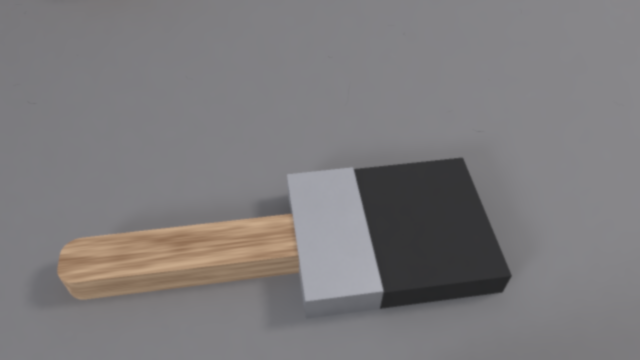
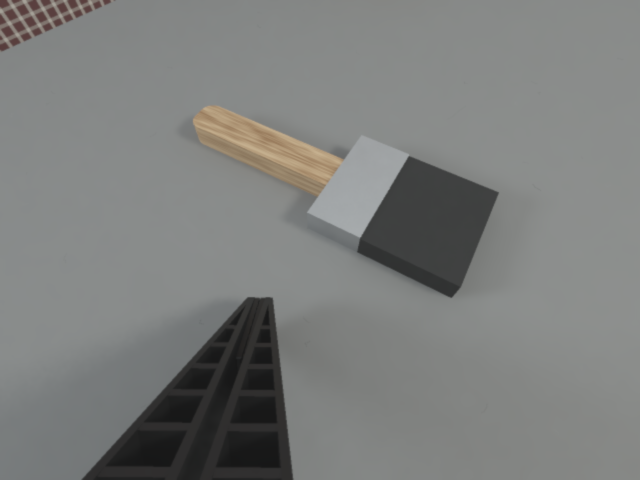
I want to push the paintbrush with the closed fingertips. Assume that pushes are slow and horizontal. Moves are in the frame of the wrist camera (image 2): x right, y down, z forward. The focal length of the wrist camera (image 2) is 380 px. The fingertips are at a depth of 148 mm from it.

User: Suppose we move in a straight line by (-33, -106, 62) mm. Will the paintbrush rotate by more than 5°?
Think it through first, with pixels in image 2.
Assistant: The push goes from (261, 317) to (217, 102).
In image 2, it goes mostly up.
The center of mass is at (353, 188).
The push's line passes left of the center of mass.
Pushing up, left of the center of mass, turns it clockwise.
Answer: Yes

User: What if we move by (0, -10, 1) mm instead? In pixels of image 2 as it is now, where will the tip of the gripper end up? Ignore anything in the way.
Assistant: (261, 292)

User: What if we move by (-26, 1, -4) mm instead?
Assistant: (192, 322)
